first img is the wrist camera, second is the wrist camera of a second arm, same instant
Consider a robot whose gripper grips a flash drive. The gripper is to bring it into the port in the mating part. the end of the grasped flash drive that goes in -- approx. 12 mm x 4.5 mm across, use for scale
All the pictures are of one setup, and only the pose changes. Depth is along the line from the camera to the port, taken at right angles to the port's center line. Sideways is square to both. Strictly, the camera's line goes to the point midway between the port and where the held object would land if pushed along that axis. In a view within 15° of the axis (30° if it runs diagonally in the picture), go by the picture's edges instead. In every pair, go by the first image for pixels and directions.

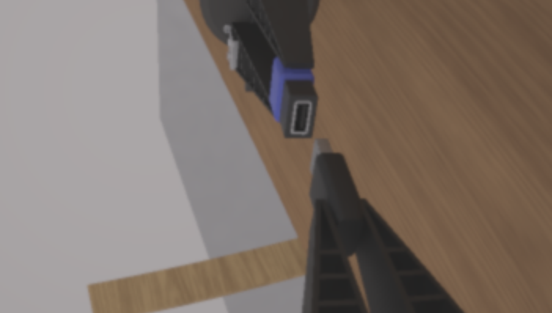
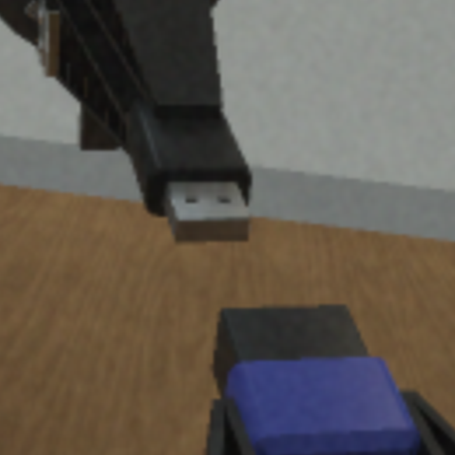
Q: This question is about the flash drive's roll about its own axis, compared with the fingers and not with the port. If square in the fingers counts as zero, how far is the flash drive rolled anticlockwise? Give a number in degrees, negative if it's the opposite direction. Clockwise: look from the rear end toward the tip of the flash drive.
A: 0
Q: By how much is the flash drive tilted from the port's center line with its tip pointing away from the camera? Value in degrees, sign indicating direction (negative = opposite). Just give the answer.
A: 0
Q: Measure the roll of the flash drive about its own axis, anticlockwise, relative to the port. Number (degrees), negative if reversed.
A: 0
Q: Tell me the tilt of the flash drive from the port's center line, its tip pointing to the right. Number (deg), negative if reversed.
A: 0
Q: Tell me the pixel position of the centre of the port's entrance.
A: (301, 117)

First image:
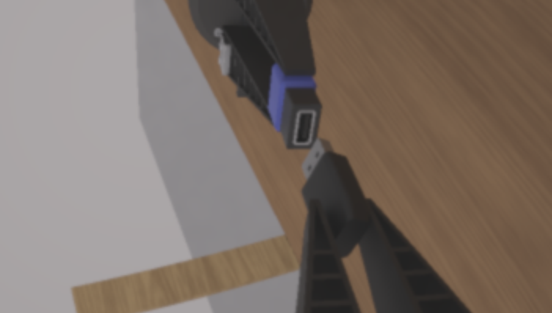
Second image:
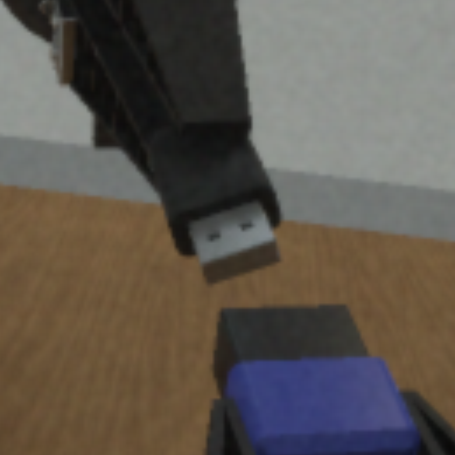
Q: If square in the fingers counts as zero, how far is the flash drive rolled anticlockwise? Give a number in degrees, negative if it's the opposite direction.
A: -20
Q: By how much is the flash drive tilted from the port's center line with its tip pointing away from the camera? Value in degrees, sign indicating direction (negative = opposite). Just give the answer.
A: 0
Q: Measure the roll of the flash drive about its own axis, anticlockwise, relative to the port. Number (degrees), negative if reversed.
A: -20
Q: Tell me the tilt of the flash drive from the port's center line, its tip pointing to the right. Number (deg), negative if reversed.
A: 0
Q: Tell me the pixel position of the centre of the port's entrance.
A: (304, 127)
